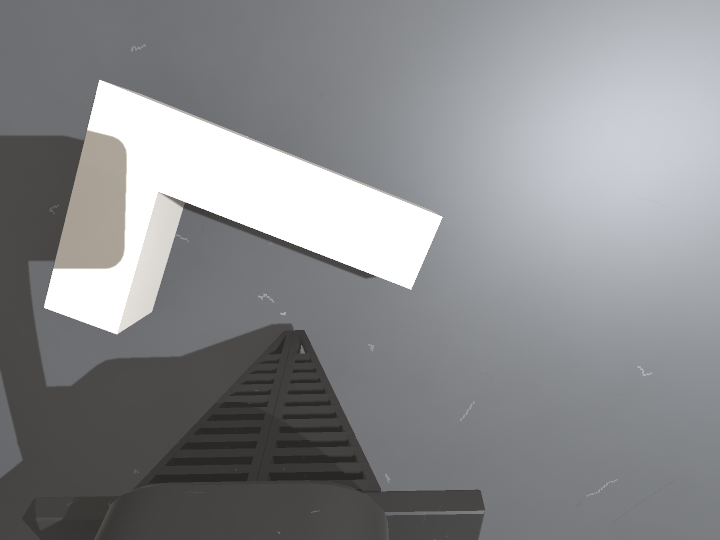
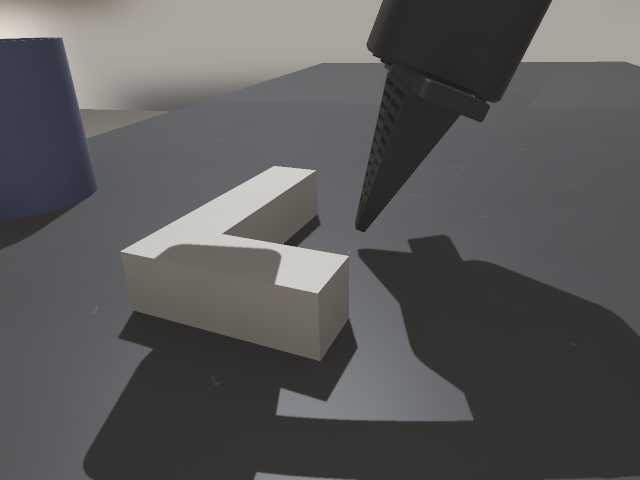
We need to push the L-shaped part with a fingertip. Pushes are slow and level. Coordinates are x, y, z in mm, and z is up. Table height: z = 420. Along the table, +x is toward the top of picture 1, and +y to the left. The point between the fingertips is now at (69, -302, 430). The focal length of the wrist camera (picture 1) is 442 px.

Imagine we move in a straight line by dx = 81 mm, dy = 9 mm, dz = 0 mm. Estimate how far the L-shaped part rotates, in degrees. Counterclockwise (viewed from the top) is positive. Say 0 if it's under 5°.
33
